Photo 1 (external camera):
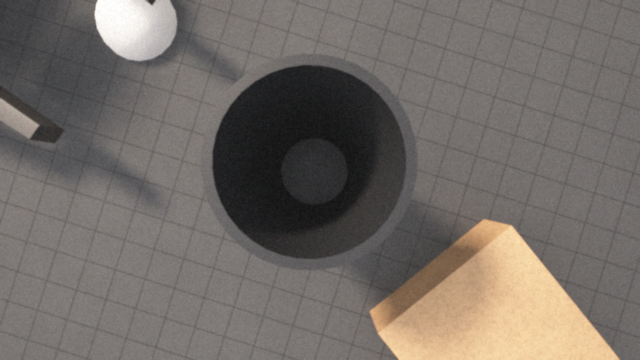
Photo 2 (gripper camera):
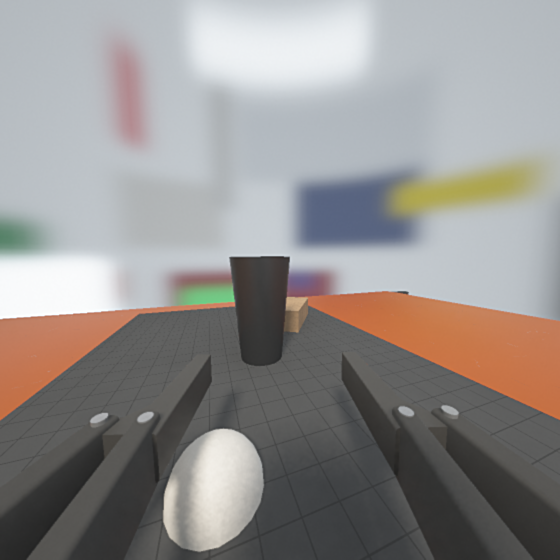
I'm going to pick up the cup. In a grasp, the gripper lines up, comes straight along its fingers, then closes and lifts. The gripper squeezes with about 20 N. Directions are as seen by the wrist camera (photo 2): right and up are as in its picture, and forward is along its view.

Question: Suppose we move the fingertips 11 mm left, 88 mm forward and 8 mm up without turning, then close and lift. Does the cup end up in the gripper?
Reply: No.

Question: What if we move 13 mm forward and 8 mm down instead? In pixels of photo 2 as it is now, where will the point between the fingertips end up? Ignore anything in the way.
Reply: (277, 371)

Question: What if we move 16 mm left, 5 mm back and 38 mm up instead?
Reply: (249, 304)
